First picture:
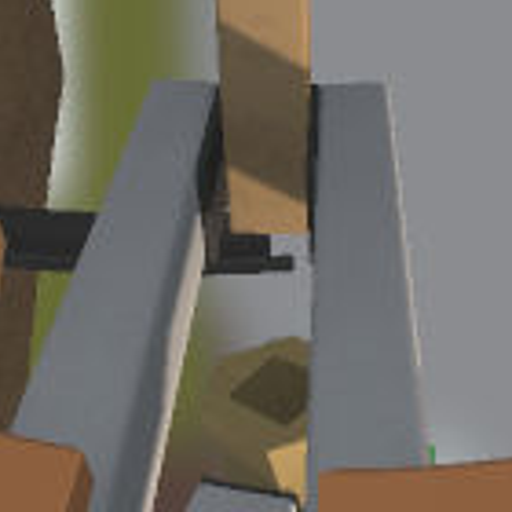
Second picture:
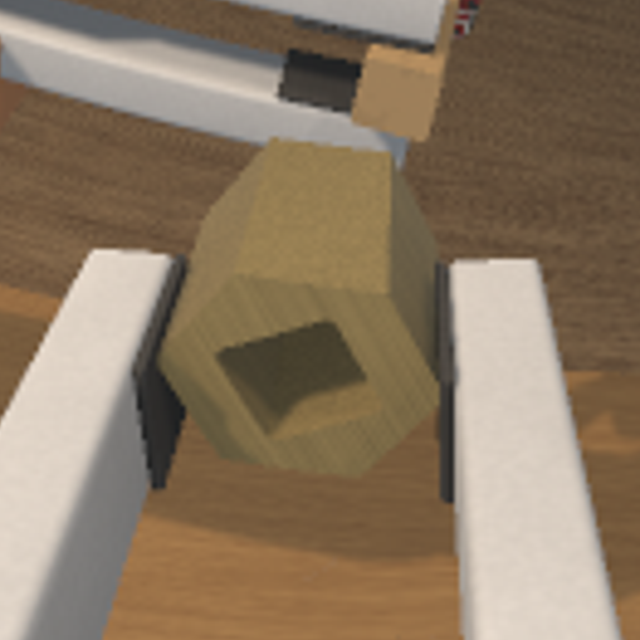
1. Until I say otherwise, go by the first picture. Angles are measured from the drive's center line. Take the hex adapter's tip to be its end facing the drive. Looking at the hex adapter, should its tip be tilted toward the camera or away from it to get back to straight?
away
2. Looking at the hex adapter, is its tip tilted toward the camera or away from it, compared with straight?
toward
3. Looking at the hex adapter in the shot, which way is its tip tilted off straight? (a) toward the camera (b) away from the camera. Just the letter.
a
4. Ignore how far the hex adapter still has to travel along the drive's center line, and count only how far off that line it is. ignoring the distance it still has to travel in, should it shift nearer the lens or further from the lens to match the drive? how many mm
further from the lens, 3.1 mm
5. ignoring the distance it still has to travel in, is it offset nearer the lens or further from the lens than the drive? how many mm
nearer the lens, 3.1 mm
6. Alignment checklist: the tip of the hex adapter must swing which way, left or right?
right
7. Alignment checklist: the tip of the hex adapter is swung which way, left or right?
left
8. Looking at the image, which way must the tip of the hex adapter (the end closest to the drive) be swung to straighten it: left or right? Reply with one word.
right
